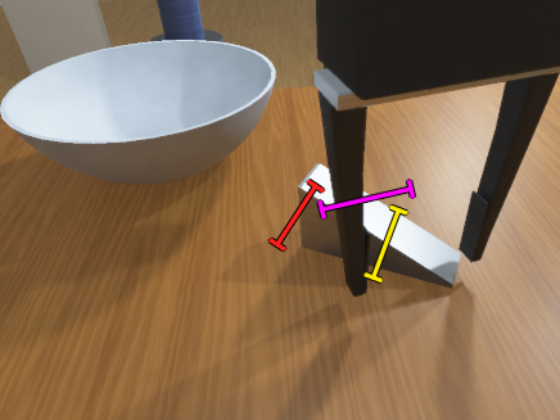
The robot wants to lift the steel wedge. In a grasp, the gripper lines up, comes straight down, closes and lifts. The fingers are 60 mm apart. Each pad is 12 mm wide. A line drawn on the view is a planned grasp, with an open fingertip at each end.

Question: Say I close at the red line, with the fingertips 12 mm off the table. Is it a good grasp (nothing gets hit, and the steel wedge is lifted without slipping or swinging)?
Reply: No
